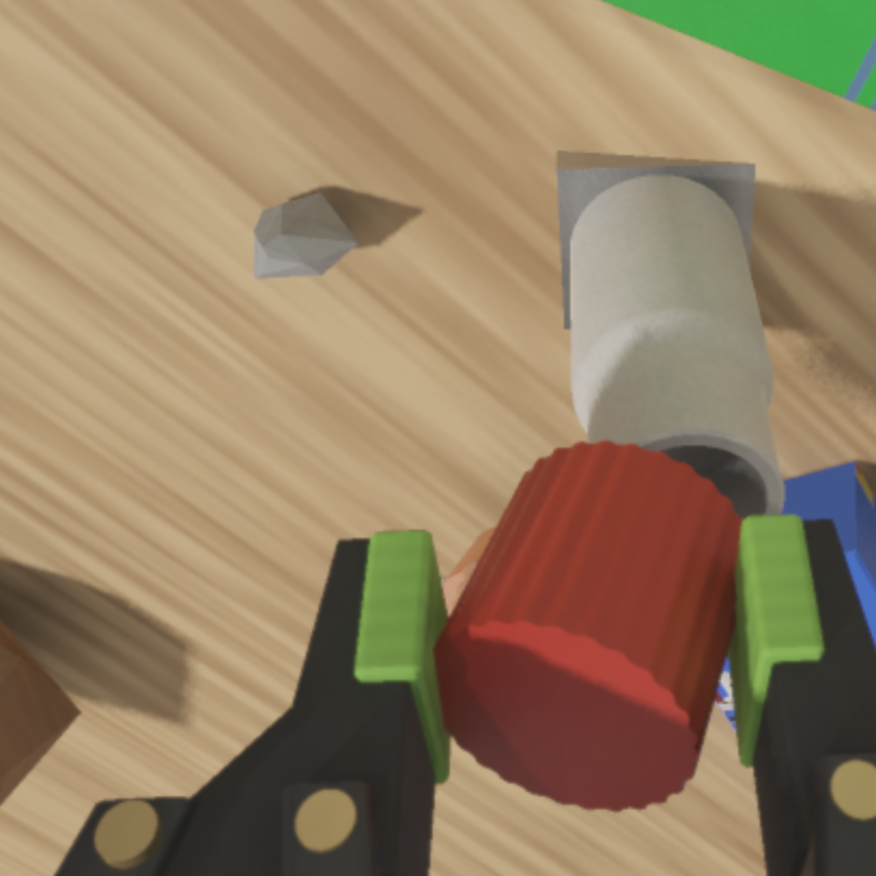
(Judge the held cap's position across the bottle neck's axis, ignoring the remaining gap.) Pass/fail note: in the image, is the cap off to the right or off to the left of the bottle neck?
Off to the left

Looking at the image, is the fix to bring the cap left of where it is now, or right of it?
The fix is to bring it right.

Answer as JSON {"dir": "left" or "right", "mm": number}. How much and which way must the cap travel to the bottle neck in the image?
{"dir": "right", "mm": 7}

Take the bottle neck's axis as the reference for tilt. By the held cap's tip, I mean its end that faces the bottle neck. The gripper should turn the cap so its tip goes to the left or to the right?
So the tip goes to the left.

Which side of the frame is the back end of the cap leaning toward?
Left

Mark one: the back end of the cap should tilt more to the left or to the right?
right

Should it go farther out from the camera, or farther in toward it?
Farther out from the camera, 3 mm.

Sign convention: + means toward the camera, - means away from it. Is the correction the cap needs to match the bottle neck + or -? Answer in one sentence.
The correction is -.
